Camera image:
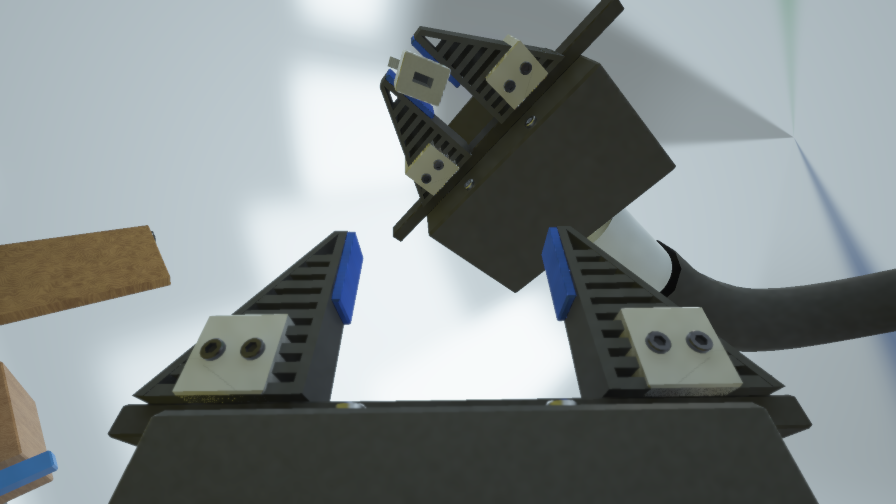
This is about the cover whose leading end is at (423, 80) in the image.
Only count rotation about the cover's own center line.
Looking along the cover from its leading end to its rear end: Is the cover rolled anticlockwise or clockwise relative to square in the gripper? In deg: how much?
Anticlockwise, 21°
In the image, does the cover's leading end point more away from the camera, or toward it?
Toward
